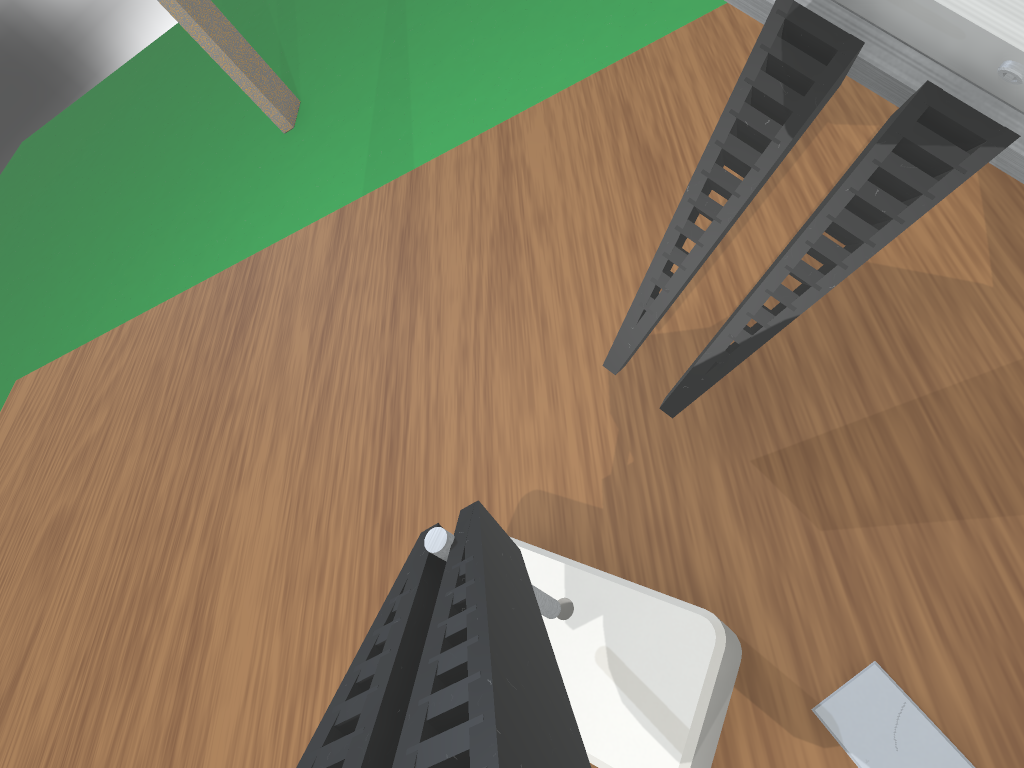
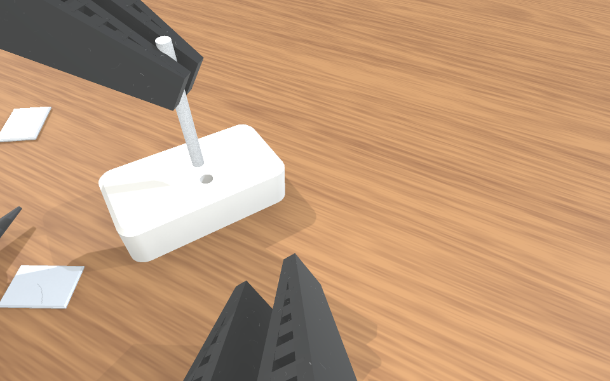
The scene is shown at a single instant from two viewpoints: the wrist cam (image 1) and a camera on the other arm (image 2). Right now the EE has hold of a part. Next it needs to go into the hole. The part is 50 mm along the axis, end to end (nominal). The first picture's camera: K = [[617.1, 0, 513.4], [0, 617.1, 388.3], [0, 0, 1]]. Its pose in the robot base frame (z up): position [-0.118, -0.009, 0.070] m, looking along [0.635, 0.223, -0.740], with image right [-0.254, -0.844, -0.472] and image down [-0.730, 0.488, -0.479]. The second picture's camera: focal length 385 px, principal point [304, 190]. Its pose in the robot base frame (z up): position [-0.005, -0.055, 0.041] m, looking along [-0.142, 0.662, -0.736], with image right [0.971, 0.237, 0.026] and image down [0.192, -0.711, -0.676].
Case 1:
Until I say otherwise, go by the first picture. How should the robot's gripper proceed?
Move the part 1.2 mm up in the image and 1.4 mm away from the camera. Then slide it straight in.
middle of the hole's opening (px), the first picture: [563, 608]
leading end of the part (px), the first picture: [551, 608]
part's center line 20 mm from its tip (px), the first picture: [513, 586]
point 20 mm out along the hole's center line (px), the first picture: [525, 588]
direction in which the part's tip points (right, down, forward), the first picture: [0.43, 0.50, 0.75]
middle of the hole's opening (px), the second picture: [206, 178]
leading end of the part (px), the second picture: [198, 163]
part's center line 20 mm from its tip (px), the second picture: [186, 122]
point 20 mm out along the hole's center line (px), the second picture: [197, 139]
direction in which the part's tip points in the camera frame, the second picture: [-0.01, 0.64, 0.76]
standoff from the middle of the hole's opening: 8.2 mm
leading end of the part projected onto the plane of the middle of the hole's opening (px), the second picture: [201, 178]
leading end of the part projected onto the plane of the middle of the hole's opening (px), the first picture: [566, 616]
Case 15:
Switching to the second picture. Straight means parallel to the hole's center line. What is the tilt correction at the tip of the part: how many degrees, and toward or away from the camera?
2° toward the camera
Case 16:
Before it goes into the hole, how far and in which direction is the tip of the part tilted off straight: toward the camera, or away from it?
2° away from the camera
